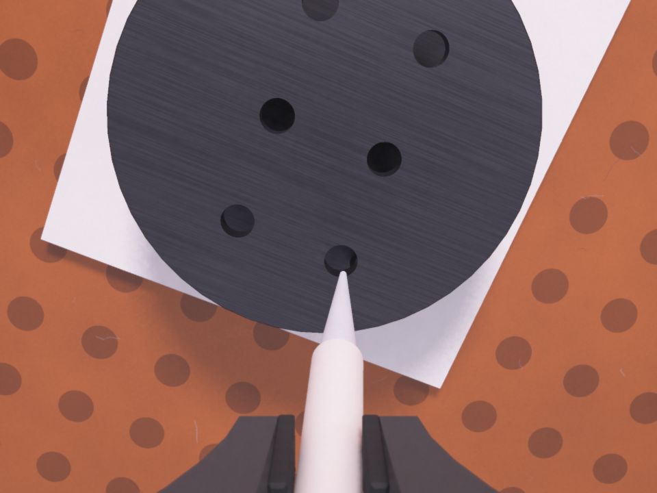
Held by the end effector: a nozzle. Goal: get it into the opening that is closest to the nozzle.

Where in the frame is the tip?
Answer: (343, 274)
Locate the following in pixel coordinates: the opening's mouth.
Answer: (340, 261)
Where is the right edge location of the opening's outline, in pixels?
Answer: (357, 260)
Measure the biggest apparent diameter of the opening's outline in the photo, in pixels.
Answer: 34
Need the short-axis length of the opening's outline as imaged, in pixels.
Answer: 32
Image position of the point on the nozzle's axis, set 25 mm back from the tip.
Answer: (339, 324)
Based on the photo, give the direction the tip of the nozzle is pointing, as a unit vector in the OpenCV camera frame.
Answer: [0.05, -0.37, 0.93]
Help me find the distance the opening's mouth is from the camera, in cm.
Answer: 18.4 cm
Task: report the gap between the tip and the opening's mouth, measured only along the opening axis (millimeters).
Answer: 18.8
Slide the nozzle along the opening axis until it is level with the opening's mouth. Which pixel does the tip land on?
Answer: (341, 252)
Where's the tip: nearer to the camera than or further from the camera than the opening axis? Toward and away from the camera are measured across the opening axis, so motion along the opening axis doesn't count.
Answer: Nearer
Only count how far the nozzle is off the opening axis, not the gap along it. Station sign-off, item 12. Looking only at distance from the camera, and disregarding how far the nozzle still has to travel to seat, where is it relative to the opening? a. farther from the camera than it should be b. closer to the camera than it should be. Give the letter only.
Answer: b
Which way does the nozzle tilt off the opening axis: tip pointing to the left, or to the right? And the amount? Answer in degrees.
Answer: 3° right
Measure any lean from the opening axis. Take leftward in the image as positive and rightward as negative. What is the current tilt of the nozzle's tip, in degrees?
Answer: -3°
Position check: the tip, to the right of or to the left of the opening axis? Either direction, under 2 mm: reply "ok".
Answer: ok
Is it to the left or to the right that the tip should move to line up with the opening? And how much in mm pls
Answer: 0.4 mm left
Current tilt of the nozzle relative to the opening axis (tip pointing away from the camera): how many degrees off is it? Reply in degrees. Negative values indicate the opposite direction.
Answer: -6
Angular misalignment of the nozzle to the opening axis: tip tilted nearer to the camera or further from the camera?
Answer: Nearer
